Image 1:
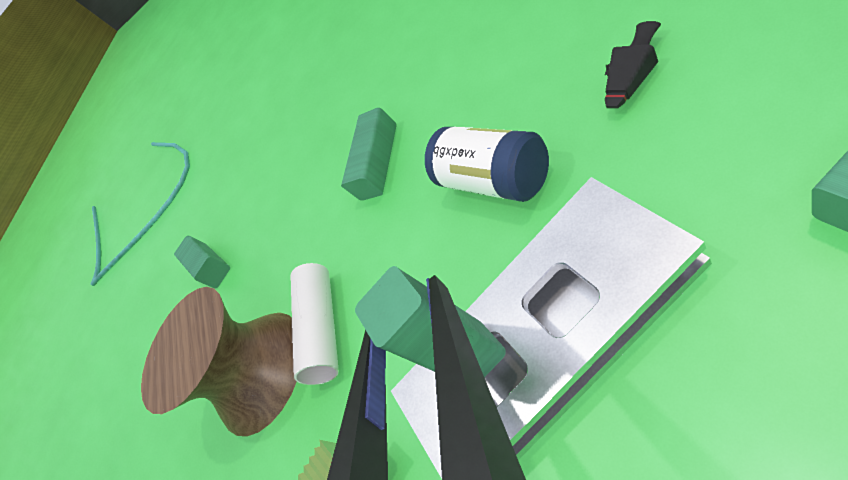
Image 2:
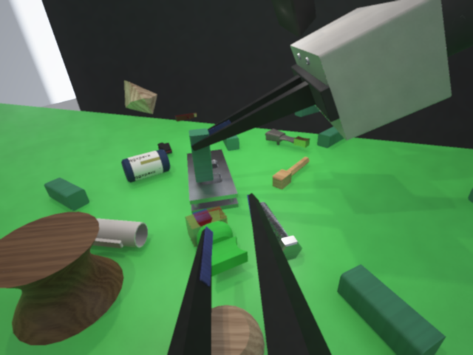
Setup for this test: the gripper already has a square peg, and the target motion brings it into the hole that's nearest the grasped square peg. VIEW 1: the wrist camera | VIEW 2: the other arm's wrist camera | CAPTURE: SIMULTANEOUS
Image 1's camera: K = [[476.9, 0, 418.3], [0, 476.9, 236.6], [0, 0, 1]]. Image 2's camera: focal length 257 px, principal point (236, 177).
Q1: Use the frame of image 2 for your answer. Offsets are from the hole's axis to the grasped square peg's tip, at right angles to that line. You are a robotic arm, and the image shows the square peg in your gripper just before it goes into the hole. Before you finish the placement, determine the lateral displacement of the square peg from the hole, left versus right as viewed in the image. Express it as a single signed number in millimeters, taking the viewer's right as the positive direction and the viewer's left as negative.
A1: -6.8 mm

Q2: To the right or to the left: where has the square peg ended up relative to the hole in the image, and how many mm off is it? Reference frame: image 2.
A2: To the left, 6.8 mm

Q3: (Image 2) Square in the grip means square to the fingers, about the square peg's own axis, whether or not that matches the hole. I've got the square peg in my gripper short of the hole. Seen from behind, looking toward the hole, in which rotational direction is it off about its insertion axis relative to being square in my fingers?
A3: Counter-clockwise

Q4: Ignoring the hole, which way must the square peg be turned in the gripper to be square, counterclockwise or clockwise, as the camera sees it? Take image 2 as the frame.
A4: It must be turned clockwise in the gripper.

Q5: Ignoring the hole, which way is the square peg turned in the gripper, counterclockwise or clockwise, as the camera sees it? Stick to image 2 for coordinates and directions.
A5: It's turned counterclockwise in the gripper.
